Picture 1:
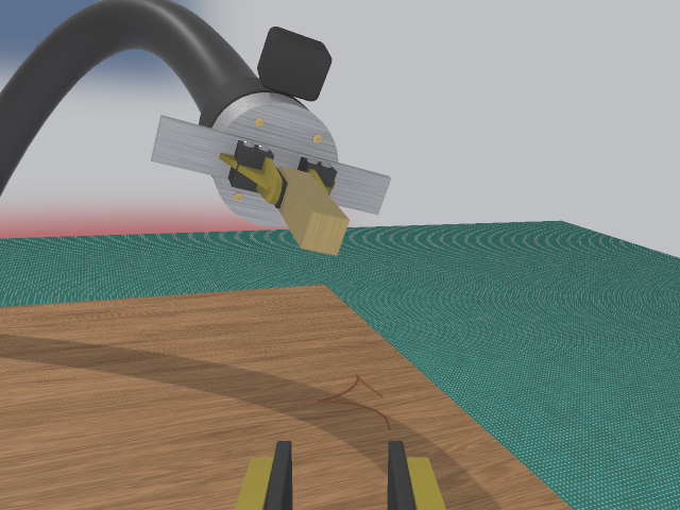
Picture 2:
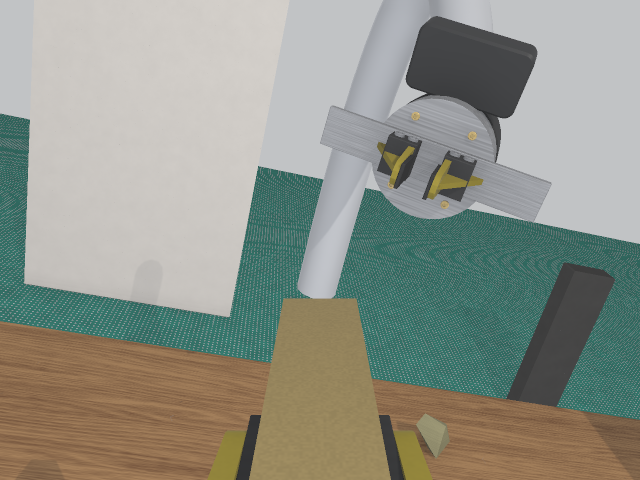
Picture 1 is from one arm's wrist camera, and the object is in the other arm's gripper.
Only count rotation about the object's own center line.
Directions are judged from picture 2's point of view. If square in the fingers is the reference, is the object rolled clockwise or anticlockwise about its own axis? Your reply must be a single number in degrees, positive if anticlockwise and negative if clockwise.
0
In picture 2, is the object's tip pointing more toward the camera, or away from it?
away
